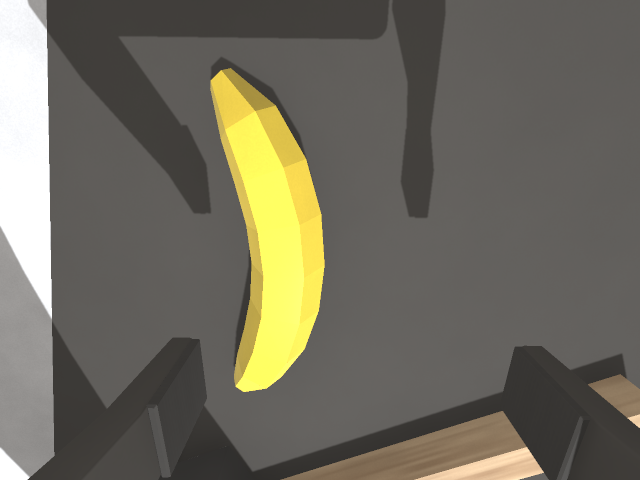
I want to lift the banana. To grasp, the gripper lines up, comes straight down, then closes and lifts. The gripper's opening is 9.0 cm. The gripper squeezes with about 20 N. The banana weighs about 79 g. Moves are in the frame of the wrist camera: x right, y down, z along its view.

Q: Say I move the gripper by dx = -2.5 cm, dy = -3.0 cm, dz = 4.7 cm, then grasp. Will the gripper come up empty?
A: No.

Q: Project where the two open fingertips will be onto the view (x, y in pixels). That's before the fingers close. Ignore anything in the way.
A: (190, 258) and (386, 262)

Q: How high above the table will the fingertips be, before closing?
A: 1.1 cm

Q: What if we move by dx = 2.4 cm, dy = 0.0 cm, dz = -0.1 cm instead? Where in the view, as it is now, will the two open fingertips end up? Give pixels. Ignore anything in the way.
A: (283, 370) and (589, 378)

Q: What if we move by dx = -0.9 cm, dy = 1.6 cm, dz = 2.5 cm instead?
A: (205, 381) and (440, 387)
